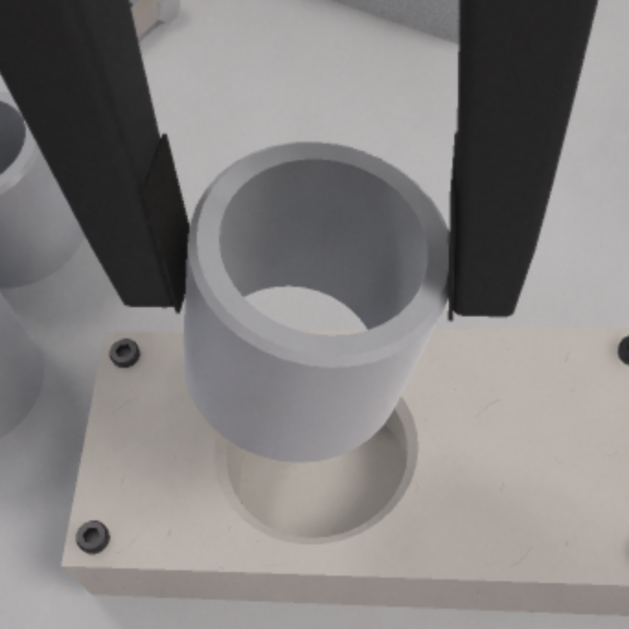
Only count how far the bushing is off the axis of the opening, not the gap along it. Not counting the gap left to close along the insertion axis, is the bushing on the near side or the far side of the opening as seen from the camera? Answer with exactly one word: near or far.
near

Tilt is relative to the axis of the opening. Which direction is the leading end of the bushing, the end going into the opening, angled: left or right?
left

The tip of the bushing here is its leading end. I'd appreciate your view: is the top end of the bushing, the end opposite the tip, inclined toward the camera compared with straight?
Yes

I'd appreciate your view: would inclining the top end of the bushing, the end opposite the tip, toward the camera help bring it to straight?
No

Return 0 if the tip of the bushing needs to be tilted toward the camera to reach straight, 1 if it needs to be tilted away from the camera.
0
